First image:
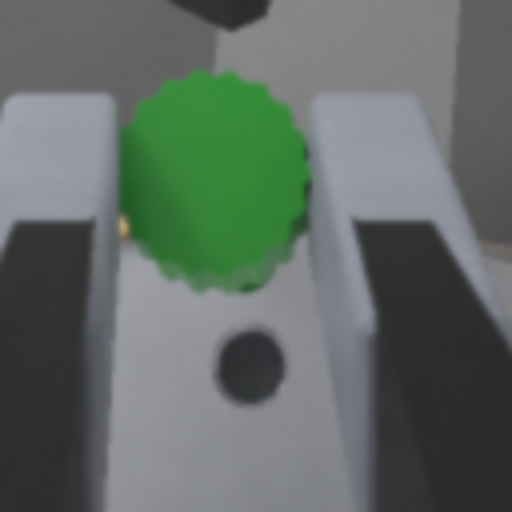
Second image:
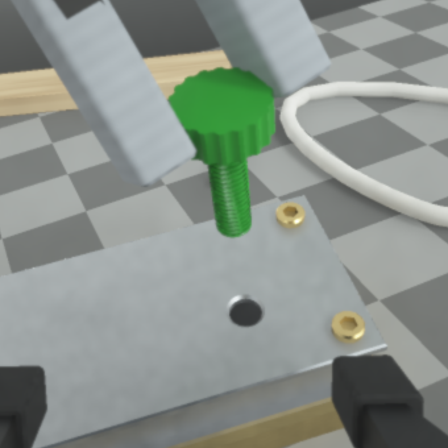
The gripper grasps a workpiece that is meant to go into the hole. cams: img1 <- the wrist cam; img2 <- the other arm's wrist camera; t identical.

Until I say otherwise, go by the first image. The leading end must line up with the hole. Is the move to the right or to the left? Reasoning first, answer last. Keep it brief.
Leading end at (243, 257), hole at (250, 364)
Gap along the axis ≈ 29.6 mm
Pushed straight in, it lands at (278, 341)
Its miss has a component of 29.0 px to the right
Scale that way ≈ 10.44 px/mm
Offset = 29.0 / 10.44 = 2.8 mm
Final answer: left
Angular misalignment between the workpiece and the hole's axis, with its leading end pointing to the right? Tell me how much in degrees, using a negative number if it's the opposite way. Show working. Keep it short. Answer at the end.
Leading end at (243, 257)
20 mm back along its center line: (218, 191)
If it were straight, that would be at (212, 184)
The difference has a component of 6.2 px to the right
At about 13.36 px/mm, that's 6.2 / 13.36 = 0.5 mm
Its back end leans asin(0.5 / 20) = 1° that way, so its leading end points to the left
Final answer: -1
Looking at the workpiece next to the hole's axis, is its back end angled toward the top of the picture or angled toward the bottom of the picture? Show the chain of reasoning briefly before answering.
Leading end at (243, 257)
20 mm back along its center line: (218, 191)
If it were straight, that would be at (212, 184)
The difference has a component of 7.3 px toward the bottom of the picture
At about 13.93 px/mm, that's 7.3 / 13.93 = 0.5 mm
Its back end leans asin(0.5 / 20) = 1° that way, so its leading end points toward the top of the picture
Final answer: down
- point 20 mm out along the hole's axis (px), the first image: (224, 312)
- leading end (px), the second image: (234, 224)
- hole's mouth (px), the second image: (245, 310)
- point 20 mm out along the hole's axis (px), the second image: (242, 246)
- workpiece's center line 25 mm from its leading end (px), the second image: (220, 102)
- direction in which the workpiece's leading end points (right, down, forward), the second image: [0.11, 0.67, 0.73]
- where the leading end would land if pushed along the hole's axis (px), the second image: (239, 324)
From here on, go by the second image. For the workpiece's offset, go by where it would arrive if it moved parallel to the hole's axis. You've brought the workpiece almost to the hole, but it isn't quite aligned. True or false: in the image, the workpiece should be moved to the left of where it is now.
False
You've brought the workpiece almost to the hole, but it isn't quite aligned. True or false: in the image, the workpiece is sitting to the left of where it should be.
True
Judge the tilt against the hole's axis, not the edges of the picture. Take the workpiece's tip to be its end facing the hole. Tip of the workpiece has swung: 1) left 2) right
2
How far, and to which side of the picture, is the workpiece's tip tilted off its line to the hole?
2° to the right
